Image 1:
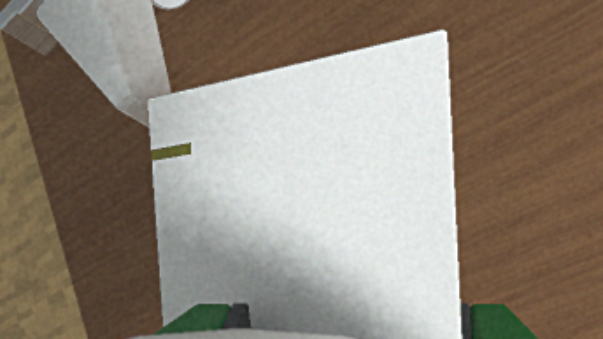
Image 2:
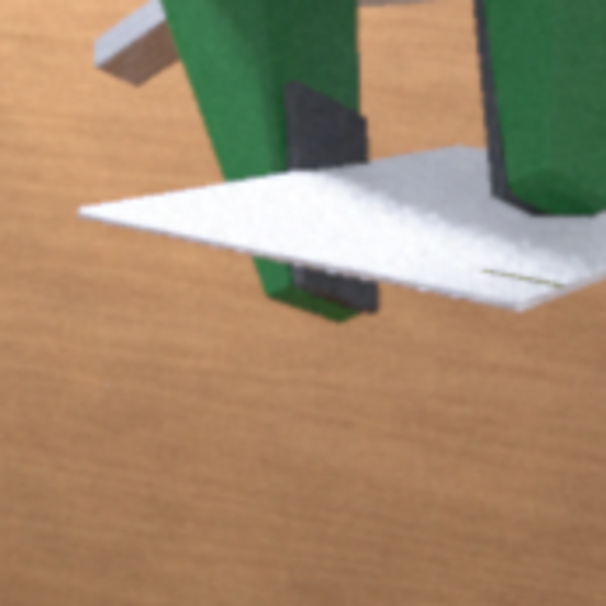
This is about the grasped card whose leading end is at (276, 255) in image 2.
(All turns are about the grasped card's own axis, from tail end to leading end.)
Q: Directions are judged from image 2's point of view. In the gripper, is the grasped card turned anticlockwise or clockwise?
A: Clockwise
